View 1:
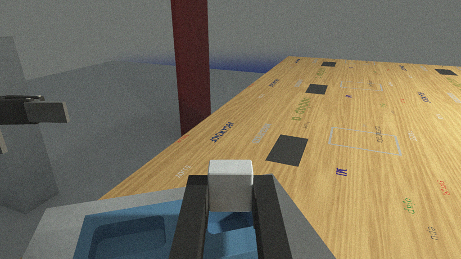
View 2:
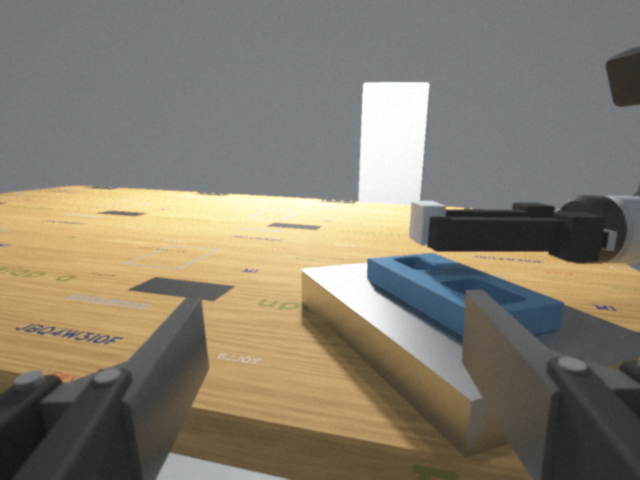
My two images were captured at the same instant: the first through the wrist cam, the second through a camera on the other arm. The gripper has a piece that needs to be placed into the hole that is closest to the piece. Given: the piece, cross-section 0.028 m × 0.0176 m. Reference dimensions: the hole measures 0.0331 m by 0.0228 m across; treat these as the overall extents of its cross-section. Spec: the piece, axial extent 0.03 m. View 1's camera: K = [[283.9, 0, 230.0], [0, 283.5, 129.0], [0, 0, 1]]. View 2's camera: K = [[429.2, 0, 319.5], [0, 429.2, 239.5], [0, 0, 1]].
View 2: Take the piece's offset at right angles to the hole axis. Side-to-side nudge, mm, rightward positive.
-4.5 mm

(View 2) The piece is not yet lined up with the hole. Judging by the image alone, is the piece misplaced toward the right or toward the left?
Toward the right

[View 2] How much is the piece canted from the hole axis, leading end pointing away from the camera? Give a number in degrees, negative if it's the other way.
0.1

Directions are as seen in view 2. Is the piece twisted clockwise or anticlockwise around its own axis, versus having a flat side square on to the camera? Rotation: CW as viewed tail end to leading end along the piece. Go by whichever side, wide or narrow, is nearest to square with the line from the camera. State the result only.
Anticlockwise

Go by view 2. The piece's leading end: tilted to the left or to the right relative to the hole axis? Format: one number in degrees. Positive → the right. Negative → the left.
0.0

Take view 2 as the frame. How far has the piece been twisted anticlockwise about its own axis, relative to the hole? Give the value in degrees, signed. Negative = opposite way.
-15.3

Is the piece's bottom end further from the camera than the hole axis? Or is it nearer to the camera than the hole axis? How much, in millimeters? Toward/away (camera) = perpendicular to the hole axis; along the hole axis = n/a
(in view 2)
Further, 3.2 mm

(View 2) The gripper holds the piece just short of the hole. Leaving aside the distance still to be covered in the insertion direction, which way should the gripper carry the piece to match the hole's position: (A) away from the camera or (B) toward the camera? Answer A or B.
B
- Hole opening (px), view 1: [228, 217]
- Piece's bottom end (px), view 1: [230, 203]
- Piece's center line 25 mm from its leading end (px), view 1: [230, 172]
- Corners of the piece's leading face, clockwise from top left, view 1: [211, 196], [249, 196], [250, 211], [210, 211]
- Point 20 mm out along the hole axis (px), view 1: [228, 194]
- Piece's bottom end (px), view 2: [424, 241]
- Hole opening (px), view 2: [417, 262]
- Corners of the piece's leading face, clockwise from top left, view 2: [409, 238], [428, 237], [442, 245], [421, 245]
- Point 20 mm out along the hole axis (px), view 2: [419, 237]
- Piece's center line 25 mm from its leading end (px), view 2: [427, 209]
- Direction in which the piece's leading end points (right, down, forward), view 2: [-0.03, 0.98, 0.22]
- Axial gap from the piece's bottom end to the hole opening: 16.4 mm
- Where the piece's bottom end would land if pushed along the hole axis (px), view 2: [423, 262]
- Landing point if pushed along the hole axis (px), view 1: [230, 222]
